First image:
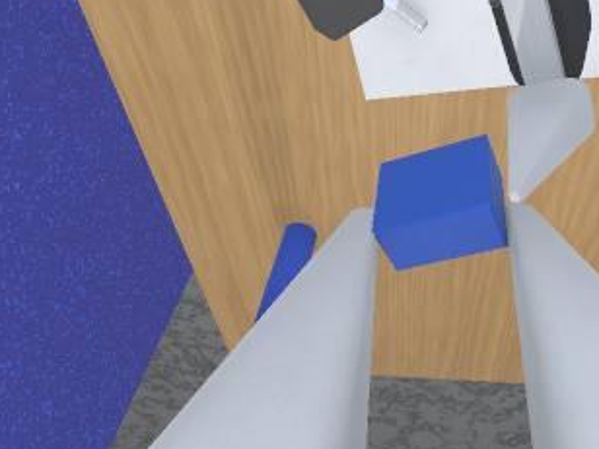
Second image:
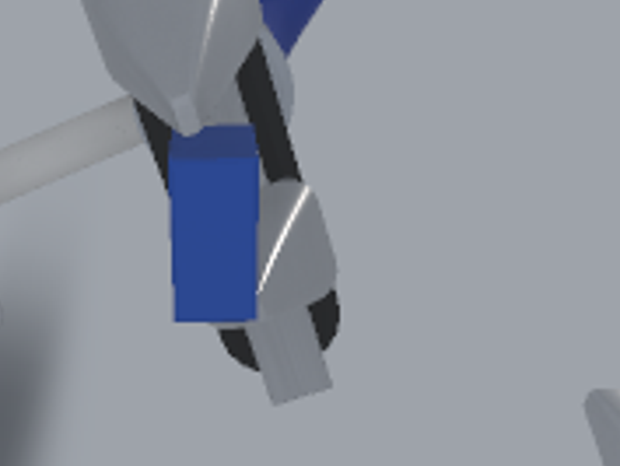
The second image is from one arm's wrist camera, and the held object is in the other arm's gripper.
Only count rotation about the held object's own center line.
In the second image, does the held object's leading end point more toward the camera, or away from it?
toward
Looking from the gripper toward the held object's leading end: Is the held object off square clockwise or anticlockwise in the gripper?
anticlockwise
